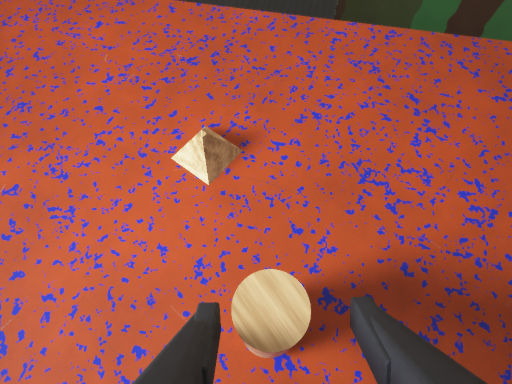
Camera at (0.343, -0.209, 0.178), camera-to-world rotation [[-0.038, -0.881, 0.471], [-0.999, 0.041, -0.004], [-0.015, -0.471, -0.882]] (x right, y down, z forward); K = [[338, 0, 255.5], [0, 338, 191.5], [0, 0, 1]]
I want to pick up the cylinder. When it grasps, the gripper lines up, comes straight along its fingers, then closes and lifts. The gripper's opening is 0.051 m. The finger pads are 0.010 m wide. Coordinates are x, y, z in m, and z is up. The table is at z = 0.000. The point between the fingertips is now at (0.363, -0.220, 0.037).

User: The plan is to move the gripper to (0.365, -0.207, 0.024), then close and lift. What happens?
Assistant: It's held firmly, and lifts cleanly.

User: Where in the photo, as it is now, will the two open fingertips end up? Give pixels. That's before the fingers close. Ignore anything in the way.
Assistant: (194, 316) and (312, 311)

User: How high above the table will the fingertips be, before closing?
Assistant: 0.024 m
